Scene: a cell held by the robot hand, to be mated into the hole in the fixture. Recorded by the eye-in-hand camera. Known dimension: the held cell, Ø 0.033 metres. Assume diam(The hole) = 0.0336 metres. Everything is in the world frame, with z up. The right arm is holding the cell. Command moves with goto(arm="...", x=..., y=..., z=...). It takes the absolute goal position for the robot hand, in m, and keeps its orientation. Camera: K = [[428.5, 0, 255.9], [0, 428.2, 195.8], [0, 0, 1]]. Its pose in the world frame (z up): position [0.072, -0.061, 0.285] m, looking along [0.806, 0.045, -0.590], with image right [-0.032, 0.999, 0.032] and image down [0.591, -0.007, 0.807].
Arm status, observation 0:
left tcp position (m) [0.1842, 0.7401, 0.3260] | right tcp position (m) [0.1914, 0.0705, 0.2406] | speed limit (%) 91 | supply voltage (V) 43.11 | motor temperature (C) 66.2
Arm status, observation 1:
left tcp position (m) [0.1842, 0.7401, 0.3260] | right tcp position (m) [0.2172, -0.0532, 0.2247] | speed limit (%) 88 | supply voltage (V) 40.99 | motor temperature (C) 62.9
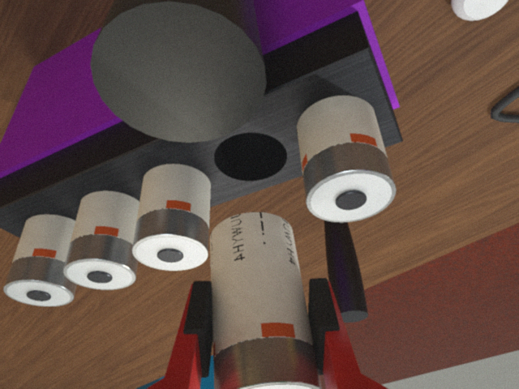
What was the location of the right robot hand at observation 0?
[0.1914, 0.0705, 0.2406]
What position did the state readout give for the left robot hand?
[0.1842, 0.7401, 0.3260]
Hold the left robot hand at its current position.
goto(arm="left", x=0.1842, y=0.7401, z=0.3260)
